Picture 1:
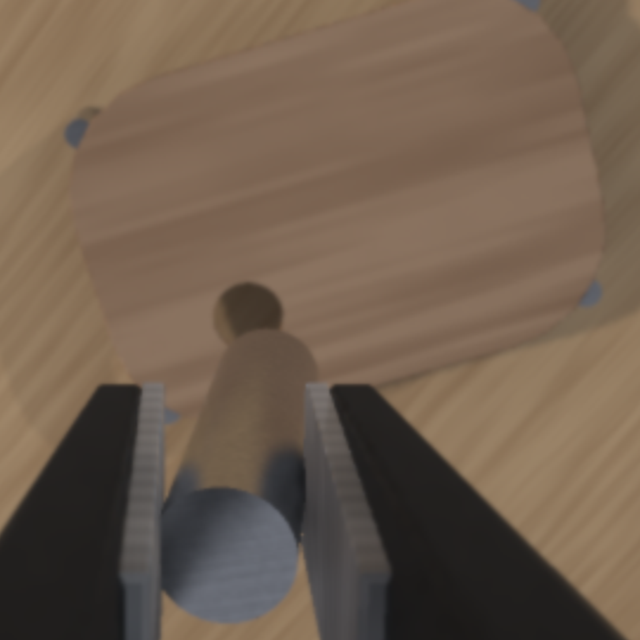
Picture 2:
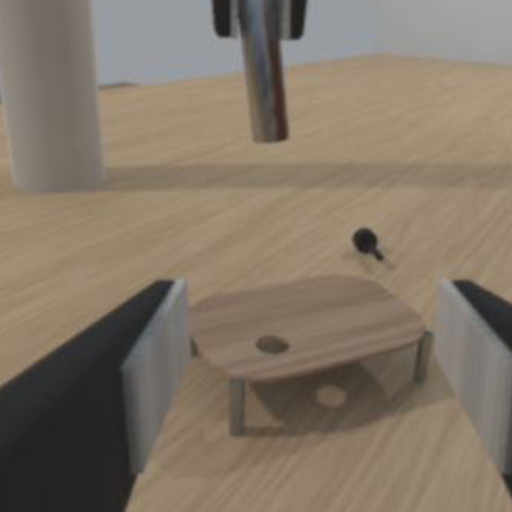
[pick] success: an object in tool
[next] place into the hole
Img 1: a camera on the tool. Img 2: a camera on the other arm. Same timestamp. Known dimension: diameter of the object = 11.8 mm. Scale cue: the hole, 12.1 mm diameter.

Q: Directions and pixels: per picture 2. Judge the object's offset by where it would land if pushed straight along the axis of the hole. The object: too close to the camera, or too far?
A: Too far
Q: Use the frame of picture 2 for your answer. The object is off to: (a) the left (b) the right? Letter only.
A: a
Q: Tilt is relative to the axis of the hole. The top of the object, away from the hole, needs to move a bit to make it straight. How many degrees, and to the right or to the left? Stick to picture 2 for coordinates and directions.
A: 8° to the right
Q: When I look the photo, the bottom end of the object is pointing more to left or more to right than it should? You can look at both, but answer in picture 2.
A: right
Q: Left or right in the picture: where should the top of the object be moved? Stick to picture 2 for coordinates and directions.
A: Right
